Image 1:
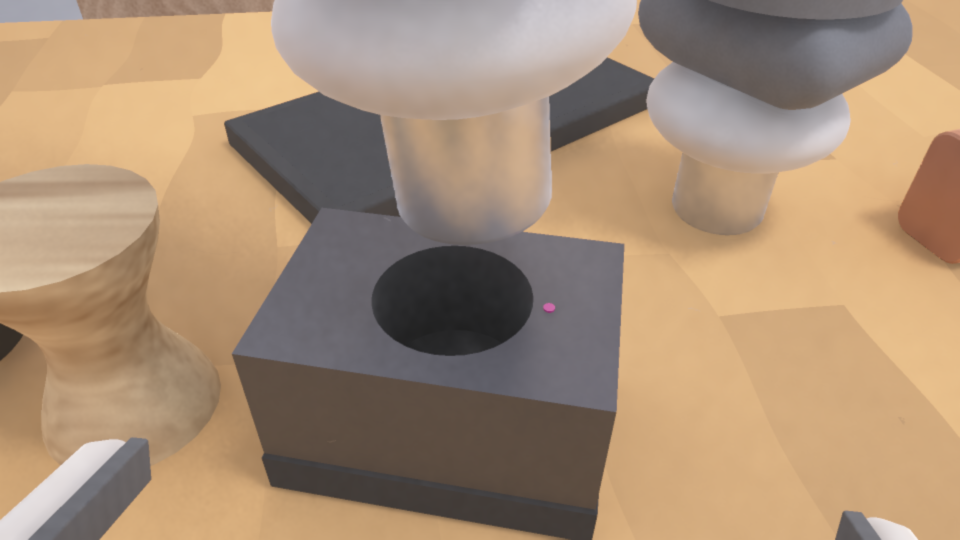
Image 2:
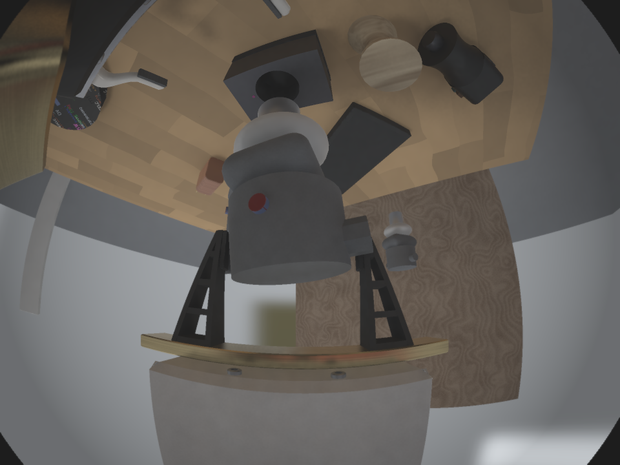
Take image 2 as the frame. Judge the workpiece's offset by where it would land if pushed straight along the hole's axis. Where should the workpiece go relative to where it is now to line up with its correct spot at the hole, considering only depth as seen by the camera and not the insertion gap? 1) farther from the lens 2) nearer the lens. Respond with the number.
2
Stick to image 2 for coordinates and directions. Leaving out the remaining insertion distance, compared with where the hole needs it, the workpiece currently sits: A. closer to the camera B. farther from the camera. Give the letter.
B
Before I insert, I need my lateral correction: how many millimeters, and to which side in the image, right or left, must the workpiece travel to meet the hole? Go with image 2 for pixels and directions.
3 mm, left
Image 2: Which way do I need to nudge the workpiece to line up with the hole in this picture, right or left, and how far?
Left, 3 mm
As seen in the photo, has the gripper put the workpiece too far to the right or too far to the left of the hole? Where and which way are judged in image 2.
It has put it too far to the right.
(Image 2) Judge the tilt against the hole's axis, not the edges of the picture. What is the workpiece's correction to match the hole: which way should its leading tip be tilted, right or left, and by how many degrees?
Right, 6 degrees
